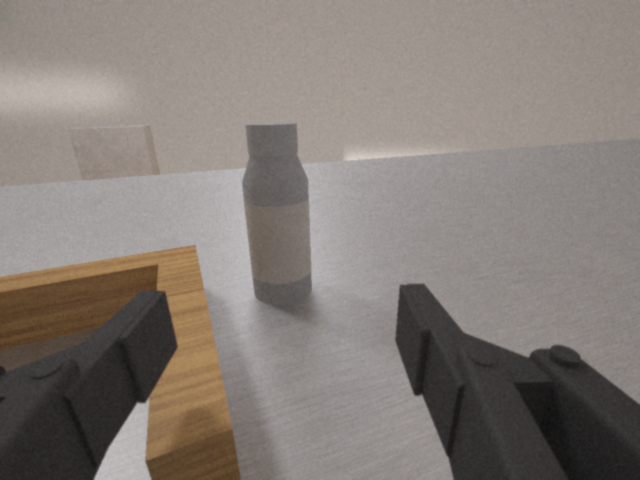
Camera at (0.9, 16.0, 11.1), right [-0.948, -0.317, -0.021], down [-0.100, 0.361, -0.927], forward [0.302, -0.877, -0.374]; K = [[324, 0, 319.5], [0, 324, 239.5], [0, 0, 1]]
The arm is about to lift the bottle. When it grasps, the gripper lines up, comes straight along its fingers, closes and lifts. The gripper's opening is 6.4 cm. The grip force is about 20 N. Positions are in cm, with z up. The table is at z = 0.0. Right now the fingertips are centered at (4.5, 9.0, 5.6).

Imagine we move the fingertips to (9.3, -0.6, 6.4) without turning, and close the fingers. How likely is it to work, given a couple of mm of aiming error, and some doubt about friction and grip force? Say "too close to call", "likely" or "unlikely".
likely

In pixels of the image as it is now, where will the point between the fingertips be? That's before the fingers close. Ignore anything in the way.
(276, 196)

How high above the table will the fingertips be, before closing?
6.4 cm

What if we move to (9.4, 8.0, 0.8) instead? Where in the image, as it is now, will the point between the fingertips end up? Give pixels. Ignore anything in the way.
(193, 379)
